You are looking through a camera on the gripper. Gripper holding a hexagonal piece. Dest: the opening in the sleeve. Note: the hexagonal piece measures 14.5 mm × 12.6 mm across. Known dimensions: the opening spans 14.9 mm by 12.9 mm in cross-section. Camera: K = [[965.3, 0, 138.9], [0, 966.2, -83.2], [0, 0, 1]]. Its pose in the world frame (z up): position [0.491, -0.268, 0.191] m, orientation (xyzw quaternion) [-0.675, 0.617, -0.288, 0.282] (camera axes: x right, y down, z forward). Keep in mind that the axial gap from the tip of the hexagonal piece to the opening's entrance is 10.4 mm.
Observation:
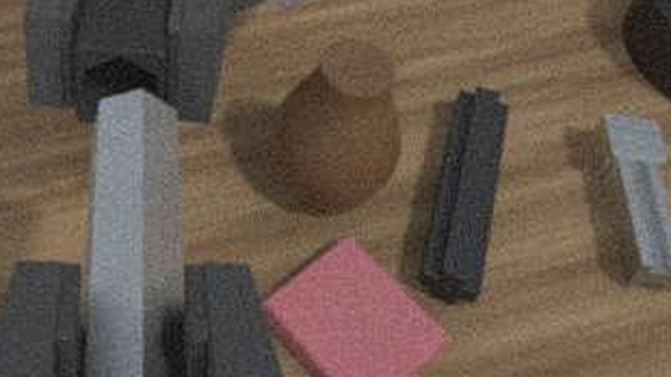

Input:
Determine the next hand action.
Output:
Swing the hexagonal piece's back end 3 degrees to the left, pivoting on its tip. Roll it 10 degrees anticlockwise, as seen from its back end. Shift the hexagonal piece 3 mm to the left and 3 mm further from the camera. Then slide it straight in.

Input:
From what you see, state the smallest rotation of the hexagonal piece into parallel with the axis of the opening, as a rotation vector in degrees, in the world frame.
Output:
[-1, 0, -3]

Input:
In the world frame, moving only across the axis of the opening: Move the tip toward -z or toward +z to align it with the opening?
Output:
-z

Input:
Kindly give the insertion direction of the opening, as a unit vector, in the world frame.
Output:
[0.99, 0.00, -0.17]
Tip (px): (134, 121)
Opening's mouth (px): (119, 89)
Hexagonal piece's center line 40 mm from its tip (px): (132, 345)
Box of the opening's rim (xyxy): [82, 58, 157, 118]
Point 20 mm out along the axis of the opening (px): (109, 176)
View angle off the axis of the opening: 43 degrees
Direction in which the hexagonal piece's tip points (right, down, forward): [0.00, -0.54, 0.84]
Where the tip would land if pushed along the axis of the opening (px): (138, 78)
